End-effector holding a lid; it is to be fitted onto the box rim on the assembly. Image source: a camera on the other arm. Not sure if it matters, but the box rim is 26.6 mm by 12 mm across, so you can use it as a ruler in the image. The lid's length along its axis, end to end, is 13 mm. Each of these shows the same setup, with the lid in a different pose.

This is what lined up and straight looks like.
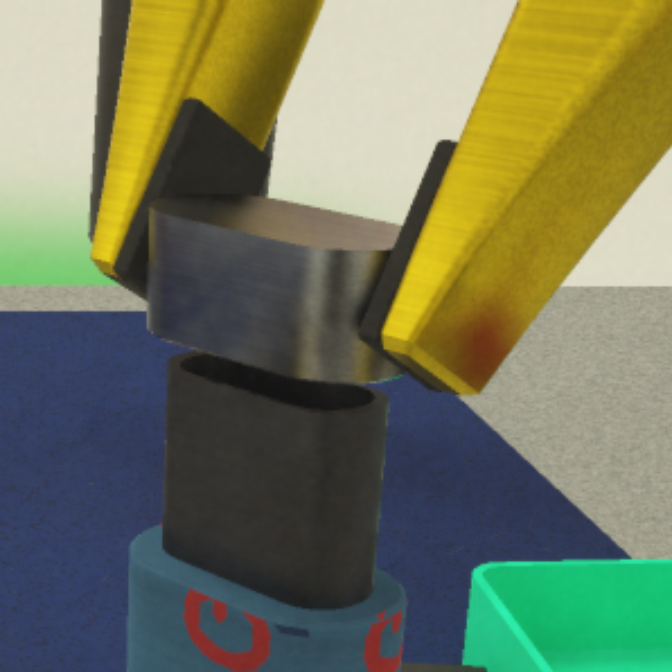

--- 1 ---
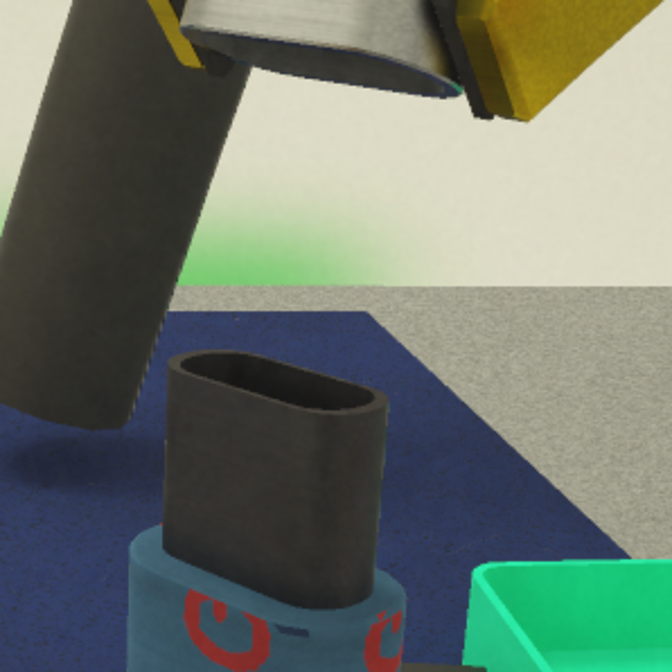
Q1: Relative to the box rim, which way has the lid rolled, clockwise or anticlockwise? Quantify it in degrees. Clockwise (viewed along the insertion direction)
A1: 3.0° anticlockwise
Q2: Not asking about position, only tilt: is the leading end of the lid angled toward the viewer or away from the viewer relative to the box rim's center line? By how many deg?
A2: 14.6° toward
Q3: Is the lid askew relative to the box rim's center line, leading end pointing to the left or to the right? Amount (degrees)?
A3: 11.8° left
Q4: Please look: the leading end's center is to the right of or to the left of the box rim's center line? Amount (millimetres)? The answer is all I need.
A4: 2.3 mm right
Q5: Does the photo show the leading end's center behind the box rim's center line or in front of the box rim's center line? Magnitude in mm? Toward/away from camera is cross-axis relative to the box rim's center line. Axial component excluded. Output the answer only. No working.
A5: 2.1 mm behind
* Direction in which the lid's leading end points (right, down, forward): [-0.26, 0.96, 0.13]
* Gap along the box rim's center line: 32.0 mm

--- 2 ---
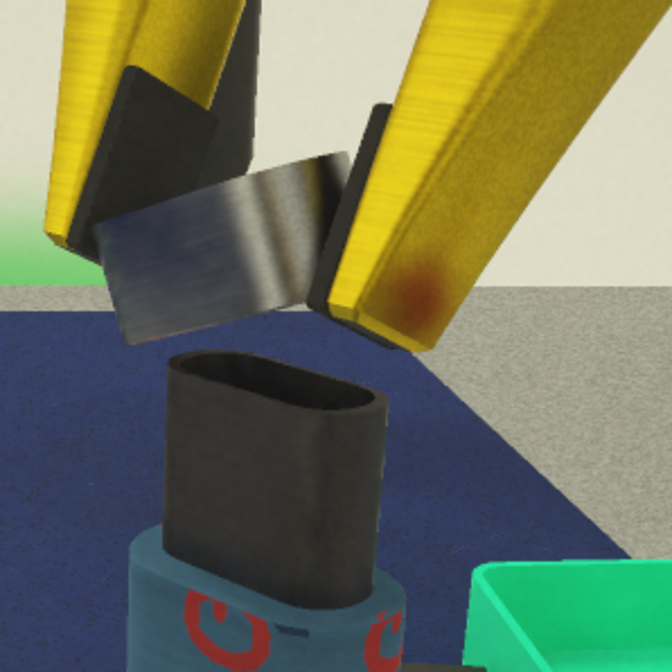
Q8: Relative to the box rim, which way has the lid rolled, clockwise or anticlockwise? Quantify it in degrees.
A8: 0.4° anticlockwise
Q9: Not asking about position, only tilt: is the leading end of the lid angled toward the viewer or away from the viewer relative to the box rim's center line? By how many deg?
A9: 11.8° toward
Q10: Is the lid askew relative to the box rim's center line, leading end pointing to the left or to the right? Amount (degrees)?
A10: 18.2° right
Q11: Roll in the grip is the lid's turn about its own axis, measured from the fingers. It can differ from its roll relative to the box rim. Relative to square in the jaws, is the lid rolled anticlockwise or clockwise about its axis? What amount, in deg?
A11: 0.7° anticlockwise
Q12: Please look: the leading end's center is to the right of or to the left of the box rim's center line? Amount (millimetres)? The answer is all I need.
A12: 3.2 mm left
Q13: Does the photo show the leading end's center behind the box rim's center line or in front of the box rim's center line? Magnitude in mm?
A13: 2.4 mm behind
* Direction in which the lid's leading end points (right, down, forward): [0.26, 0.95, 0.17]
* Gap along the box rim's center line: 6.3 mm

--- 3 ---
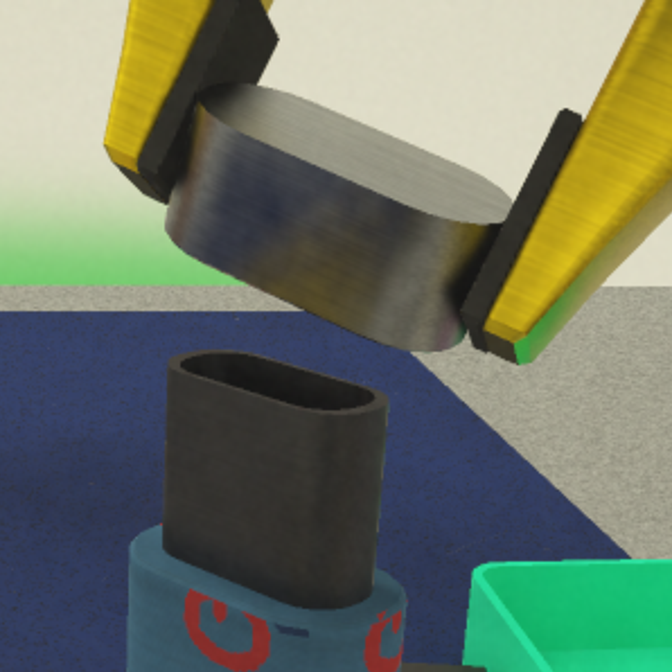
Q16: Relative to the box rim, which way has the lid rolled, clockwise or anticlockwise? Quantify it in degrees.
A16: 19.4° anticlockwise
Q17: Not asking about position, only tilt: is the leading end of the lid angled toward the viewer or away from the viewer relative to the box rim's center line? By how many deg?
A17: 10.3° away
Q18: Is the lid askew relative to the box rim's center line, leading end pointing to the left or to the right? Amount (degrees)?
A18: 13.6° left
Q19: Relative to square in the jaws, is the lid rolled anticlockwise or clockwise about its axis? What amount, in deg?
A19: 0.0°
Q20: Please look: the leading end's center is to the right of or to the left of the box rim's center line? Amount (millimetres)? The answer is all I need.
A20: 3.3 mm right
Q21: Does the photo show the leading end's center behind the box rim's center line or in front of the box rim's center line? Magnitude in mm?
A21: 9.7 mm in front
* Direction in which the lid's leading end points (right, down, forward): [-0.28, 0.81, 0.52]
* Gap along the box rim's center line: 13.3 mm

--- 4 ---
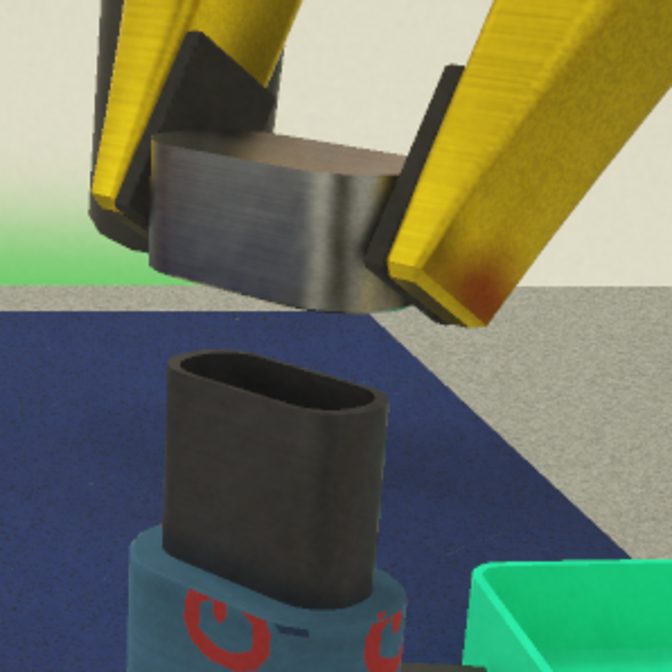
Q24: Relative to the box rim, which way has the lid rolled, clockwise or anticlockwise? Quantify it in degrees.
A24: 0.0°
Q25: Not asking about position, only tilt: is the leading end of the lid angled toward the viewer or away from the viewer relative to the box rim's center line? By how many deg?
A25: 0.2° toward
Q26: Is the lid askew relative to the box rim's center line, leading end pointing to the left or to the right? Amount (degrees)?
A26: 0.2° right
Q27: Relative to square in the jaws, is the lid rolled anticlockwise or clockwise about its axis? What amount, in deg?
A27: 0.0°
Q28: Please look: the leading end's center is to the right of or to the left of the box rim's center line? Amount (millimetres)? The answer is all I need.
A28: 0.0 mm
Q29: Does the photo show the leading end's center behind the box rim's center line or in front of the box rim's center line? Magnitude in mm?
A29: 0.0 mm
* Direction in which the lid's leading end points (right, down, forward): [-0.05, 0.93, 0.37]
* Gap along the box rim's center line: 10.6 mm
